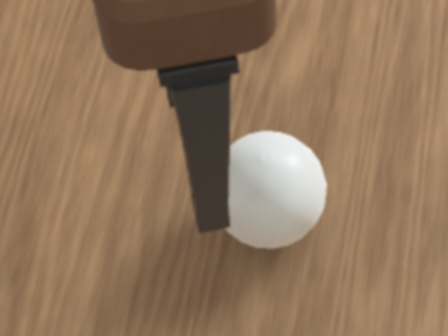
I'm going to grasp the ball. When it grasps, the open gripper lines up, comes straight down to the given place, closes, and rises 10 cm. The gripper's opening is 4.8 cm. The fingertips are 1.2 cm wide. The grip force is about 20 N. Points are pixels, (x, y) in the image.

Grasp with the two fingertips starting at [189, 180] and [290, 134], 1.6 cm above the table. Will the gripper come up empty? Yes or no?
Yes
